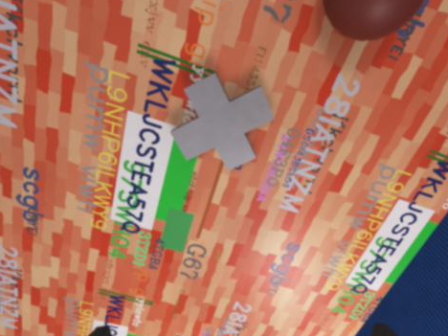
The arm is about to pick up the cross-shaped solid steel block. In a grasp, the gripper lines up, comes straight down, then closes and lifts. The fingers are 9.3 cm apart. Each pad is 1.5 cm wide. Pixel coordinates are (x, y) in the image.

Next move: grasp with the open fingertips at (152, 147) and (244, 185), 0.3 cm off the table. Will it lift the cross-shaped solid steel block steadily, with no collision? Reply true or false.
false
